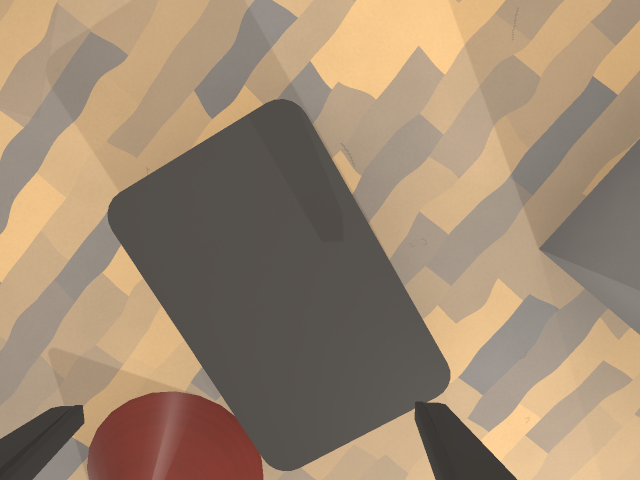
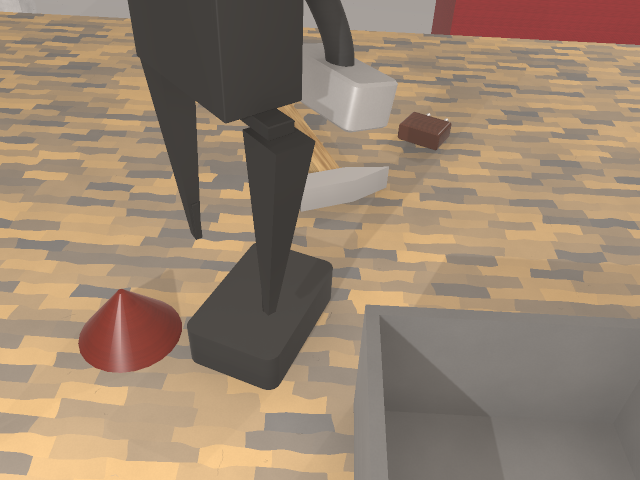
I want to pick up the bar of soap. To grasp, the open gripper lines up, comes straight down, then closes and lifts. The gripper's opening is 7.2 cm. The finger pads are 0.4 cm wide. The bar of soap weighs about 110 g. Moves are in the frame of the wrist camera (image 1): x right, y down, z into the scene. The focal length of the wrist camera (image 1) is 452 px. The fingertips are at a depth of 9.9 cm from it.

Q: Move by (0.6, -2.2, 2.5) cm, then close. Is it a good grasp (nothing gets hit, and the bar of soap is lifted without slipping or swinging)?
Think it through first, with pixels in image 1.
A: Open fingertips: (155, 298) and (418, 295)
Their height above the table: 2.1 cm
Way in: clear.
The fingers overlap it by 0.5 cm from their tips.
Width at the pads: 6.7 cm
Once gripped, the pads press on it about 30° from head-on.
Weight: about 110 g
Center of mass: (287, 285), 0.1 cm horizontally from the middle of where it's gripped
The pads can hold that.
Answer: Yes

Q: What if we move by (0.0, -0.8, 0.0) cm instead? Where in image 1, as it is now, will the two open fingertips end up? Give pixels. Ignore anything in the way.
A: (84, 376) and (414, 372)

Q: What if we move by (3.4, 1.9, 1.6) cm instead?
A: (250, 464) and (534, 462)

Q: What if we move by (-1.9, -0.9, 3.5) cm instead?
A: (81, 337) and (323, 334)
